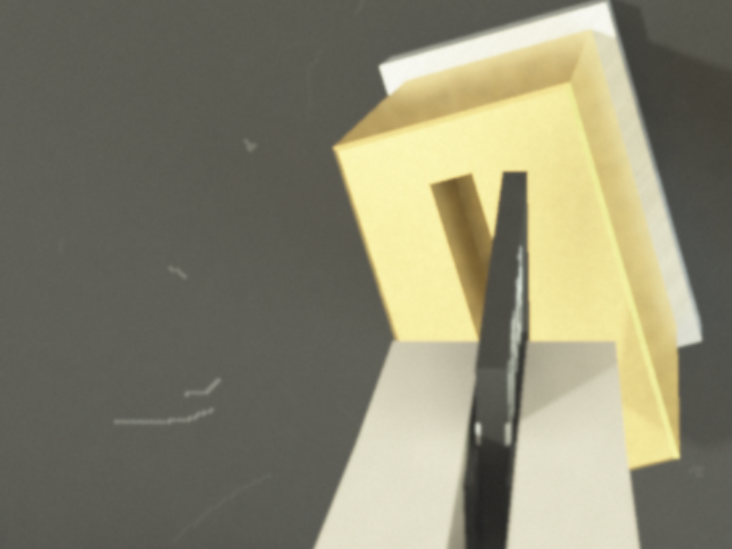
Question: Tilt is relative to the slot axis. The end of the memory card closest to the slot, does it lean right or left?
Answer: It leans left.

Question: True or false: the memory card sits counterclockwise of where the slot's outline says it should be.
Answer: False.

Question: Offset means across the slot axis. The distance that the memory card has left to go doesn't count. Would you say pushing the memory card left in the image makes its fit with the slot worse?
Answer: No

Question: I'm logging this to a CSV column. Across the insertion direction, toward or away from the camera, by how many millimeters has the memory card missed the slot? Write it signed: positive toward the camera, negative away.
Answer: 7.2

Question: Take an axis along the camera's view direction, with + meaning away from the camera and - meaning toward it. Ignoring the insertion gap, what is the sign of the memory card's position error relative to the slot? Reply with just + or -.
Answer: -

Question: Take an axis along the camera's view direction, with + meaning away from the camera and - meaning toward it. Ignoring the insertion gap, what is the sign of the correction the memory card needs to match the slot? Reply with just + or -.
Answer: +

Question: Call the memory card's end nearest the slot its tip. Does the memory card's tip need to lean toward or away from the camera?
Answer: It needs to lean away from the camera.

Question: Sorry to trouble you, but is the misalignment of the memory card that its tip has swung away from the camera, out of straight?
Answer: No

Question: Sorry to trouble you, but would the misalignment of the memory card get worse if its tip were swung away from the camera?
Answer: No
